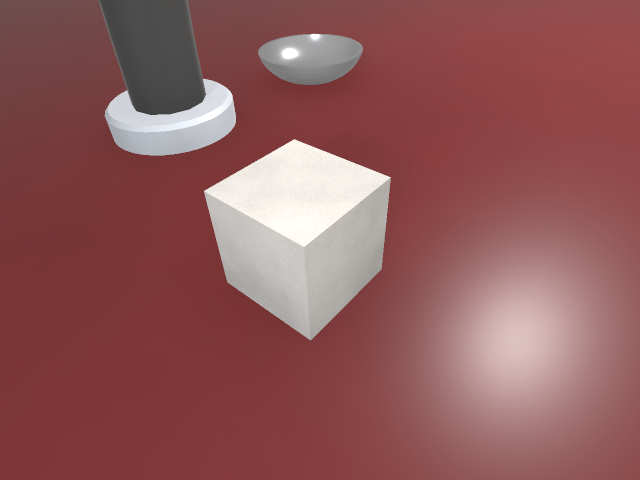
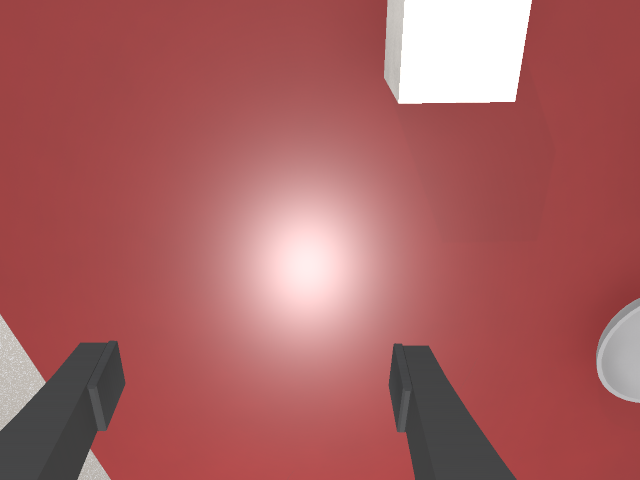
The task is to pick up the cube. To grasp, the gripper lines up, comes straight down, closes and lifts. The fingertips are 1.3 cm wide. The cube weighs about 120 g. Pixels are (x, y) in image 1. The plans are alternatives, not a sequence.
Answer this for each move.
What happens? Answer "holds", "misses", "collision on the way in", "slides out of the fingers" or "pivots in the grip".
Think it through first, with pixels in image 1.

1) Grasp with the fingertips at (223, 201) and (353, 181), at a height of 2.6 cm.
Way in: clear.
The fingers overlap it by 2.5 cm from their tips.
They meet a corner or a slope.
That's too steep for friction to hold.
Answer: slides out of the fingers

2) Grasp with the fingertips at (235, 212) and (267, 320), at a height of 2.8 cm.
Way in: clear.
The fingers overlap it by 2.3 cm from their tips.
They meet a corner or a slope.
That's too steep for friction to hold.
Answer: slides out of the fingers

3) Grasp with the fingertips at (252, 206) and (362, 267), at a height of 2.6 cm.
Way in: clear.
The fingers overlap it by 2.5 cm from their tips.
Width at the pads: 5.0 cm
Once gripped, the pads press on it head-on.
Weight: about 120 g
Center of mass: (302, 234), 0.0 cm horizontally from the middle of where it's gripped
The pads can hold that.
Answer: holds
